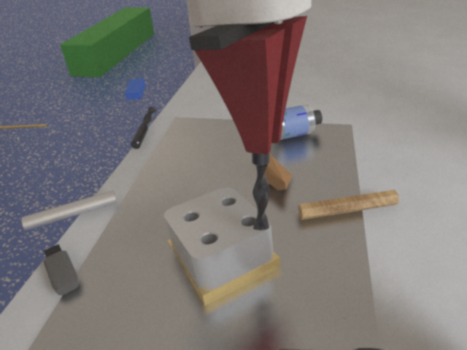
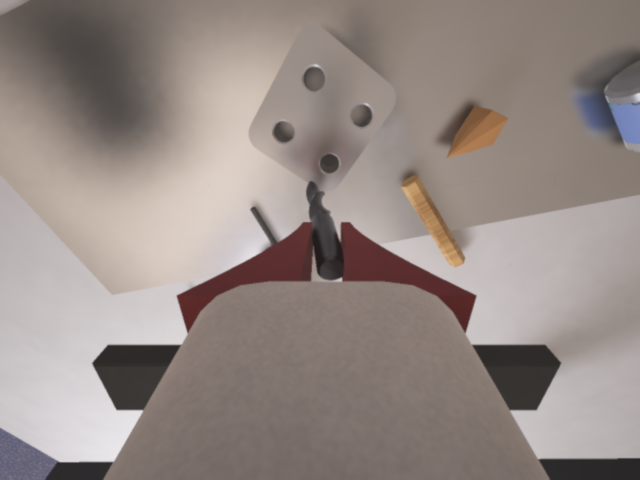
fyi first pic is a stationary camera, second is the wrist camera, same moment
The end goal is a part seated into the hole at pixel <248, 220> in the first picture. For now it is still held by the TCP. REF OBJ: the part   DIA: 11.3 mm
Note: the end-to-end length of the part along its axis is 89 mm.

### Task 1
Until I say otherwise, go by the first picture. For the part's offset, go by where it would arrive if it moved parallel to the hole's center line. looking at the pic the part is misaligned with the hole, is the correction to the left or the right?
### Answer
to the left
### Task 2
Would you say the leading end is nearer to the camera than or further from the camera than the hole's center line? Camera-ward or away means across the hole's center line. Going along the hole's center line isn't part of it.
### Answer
Nearer
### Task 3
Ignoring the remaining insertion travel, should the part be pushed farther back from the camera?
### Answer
Yes.
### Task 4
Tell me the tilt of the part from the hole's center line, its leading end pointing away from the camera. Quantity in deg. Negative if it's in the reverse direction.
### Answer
-4
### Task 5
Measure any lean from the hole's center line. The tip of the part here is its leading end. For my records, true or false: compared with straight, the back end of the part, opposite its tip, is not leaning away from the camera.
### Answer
False
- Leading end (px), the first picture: x=261, y=228
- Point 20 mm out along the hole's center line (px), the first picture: x=245, y=198
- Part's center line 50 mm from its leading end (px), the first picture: x=260, y=161
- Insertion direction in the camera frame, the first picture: [0.12, 0.86, 0.50]
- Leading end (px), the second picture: x=314, y=188
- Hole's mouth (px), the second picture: x=329, y=164
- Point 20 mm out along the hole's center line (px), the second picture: x=329, y=171
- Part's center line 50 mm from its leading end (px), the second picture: x=322, y=223
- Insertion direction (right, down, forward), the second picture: [0.00, -0.46, 0.89]
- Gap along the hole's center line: 3.7 mm
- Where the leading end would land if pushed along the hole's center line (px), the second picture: x=314, y=187
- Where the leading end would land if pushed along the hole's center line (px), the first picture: x=261, y=232
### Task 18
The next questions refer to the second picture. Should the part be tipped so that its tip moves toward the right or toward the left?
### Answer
Its tip should move toward the right.
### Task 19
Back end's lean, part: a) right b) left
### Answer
a
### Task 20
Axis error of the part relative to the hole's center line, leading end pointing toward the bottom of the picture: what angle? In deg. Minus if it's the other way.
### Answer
-3
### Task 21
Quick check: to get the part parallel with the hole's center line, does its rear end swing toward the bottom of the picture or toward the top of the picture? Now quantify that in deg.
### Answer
Up, 3 degrees
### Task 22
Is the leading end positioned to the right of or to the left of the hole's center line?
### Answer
Left
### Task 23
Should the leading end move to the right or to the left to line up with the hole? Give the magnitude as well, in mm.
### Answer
Right, 9.5 mm
